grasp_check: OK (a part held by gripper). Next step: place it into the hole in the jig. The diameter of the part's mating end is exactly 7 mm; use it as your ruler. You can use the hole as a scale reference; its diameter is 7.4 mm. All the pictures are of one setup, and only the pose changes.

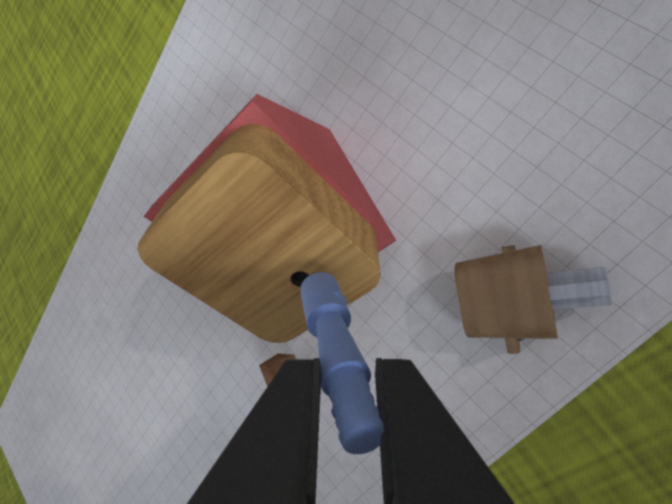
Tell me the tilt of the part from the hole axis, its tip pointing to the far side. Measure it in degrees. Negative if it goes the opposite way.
11
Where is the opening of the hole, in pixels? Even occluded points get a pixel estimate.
(300, 279)
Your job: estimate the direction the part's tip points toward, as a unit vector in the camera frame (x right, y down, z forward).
[-0.20, -0.48, 0.86]

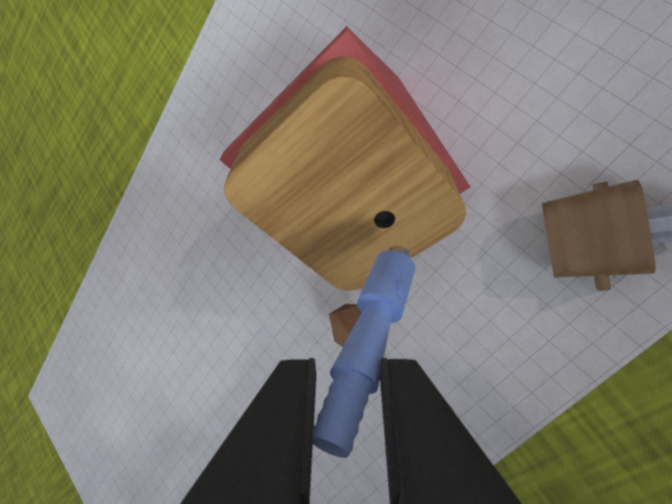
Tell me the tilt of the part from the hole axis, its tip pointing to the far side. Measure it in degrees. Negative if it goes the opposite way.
-3
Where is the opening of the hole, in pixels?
(384, 219)
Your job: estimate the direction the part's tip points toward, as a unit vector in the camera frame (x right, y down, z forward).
[0.35, -0.69, 0.63]

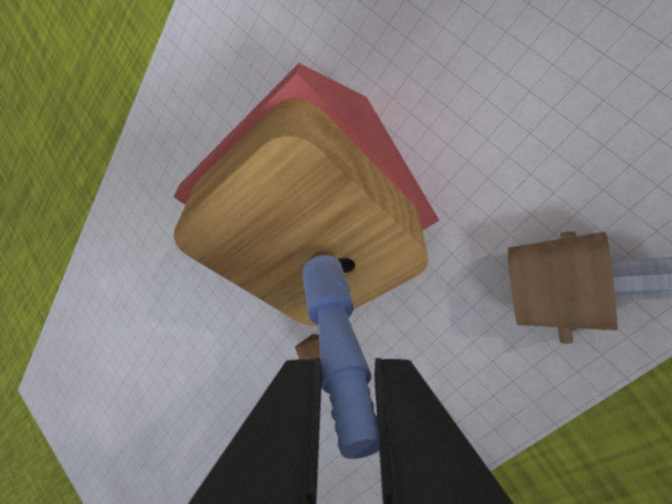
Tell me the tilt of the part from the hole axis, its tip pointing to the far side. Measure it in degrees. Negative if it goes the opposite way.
5
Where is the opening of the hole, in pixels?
(344, 265)
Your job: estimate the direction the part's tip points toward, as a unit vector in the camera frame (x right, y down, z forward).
[-0.18, -0.64, 0.75]

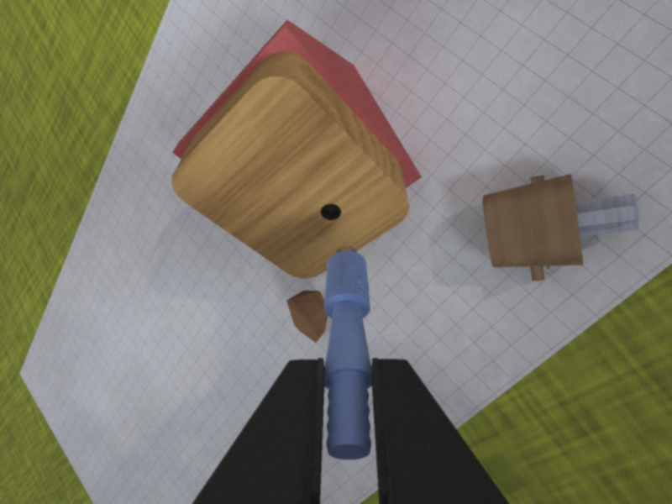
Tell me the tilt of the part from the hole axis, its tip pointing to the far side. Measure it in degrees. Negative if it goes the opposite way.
0
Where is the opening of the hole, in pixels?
(330, 212)
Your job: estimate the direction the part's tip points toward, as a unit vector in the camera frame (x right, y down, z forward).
[0.01, -0.69, 0.73]

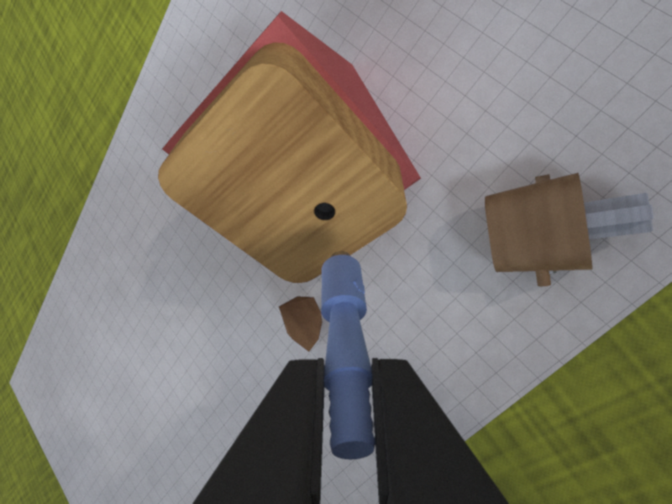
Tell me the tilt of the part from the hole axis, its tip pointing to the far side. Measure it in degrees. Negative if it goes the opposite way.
1
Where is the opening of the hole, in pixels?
(324, 211)
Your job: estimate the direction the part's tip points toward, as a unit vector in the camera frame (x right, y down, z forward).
[-0.03, -0.65, 0.76]
